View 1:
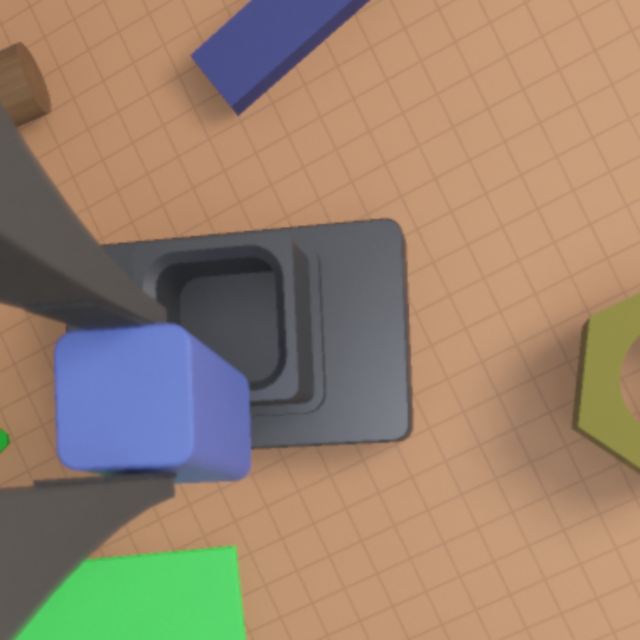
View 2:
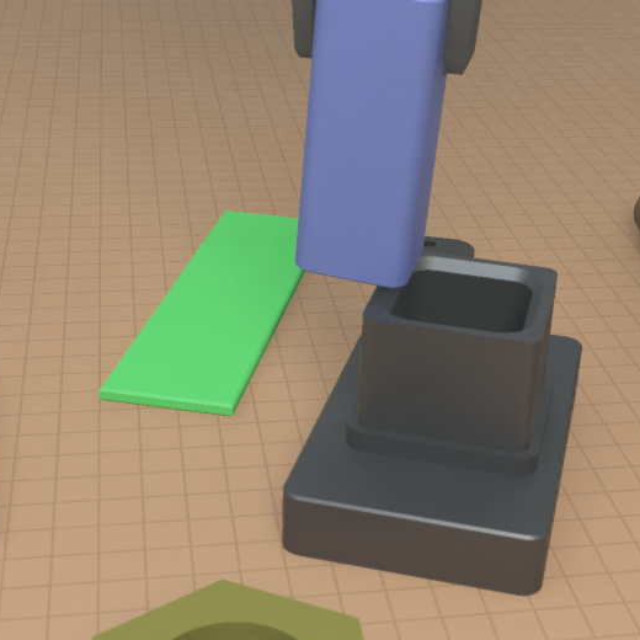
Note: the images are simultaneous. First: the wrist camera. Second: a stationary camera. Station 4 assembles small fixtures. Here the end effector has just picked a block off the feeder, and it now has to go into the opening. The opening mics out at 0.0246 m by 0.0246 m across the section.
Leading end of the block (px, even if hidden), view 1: (196, 428)
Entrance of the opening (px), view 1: (214, 320)
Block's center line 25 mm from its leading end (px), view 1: (166, 415)
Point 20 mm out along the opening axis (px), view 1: (189, 309)
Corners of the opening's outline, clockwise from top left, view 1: (151, 263), (272, 253), (278, 379), (157, 386)
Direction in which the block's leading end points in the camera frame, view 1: [0.20, 0.02, 0.98]
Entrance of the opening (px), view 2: (463, 292)
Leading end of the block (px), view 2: (360, 256)
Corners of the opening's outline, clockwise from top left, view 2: (412, 257), (536, 274), (521, 331), (386, 311)
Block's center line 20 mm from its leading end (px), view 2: (370, 160)
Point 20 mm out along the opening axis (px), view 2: (472, 193)
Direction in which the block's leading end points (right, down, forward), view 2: [-0.10, 0.86, 0.50]
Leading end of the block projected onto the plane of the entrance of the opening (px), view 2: (359, 268)
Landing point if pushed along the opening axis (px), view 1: (199, 428)

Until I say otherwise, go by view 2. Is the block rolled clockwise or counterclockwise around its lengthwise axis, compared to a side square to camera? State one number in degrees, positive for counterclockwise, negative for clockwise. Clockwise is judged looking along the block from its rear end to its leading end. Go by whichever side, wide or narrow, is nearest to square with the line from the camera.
-10.5

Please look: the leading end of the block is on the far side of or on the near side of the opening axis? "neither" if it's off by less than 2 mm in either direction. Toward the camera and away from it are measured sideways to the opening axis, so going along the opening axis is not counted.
Far side

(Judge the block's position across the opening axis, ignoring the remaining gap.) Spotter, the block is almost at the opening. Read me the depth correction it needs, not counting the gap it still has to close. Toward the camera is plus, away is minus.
+7.5 mm

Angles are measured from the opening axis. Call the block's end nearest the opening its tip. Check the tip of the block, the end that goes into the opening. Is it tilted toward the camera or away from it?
Away from it

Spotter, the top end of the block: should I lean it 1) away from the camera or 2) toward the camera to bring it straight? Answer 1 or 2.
1

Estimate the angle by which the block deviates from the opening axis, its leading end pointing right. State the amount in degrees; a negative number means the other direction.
-3.4

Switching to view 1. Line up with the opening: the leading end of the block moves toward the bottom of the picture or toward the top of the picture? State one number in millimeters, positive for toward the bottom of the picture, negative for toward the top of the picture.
-21.3

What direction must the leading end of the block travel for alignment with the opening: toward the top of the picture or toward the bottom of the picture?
Up
